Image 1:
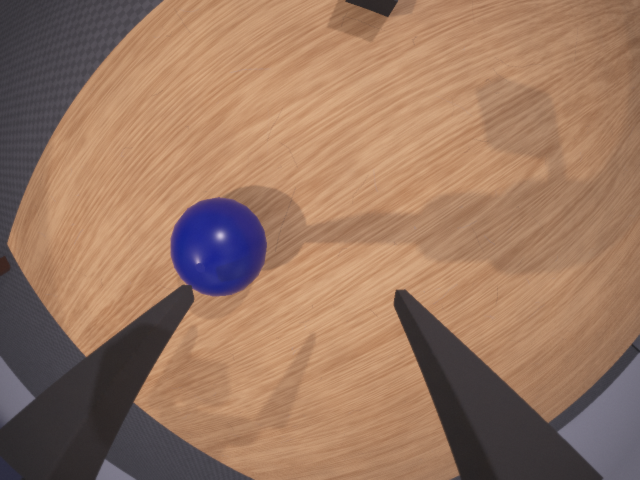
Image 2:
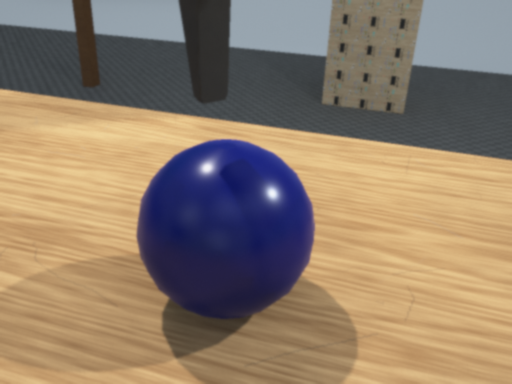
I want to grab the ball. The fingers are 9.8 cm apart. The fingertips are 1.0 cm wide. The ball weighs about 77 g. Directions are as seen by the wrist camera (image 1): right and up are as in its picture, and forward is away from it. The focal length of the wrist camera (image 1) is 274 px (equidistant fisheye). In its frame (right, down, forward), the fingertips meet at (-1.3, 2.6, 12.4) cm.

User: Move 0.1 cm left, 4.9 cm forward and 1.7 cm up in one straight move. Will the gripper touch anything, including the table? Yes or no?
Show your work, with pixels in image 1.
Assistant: Path of the gripper's tip: (291, 297) to (297, 254)
Height above the table: 7.9 cm to 2.7 cm
After 1.6 cm, a finger hits the ball at (198, 270).
Answer: Yes
